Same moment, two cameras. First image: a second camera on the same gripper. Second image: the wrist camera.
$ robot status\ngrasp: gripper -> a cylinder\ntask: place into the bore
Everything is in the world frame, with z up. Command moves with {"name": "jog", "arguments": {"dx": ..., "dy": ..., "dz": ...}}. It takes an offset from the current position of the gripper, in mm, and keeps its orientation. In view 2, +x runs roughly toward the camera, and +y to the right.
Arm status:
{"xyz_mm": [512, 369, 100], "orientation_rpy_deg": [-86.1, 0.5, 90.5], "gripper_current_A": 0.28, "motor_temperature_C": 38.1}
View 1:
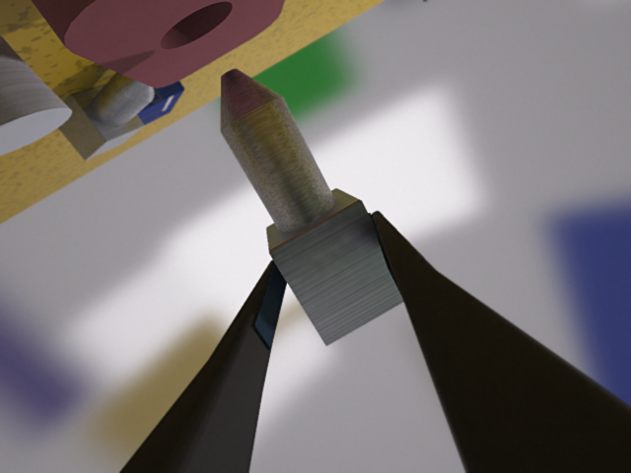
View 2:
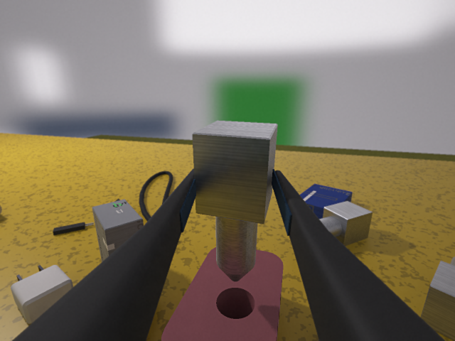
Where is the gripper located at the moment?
[512, 369, 100]
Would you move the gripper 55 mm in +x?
{"name": "jog", "arguments": {"dx": 55, "dy": 0, "dz": 0}}
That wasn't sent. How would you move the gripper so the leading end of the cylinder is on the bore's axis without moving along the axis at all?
{"name": "jog", "arguments": {"dx": 4, "dy": 0, "dz": 0}}
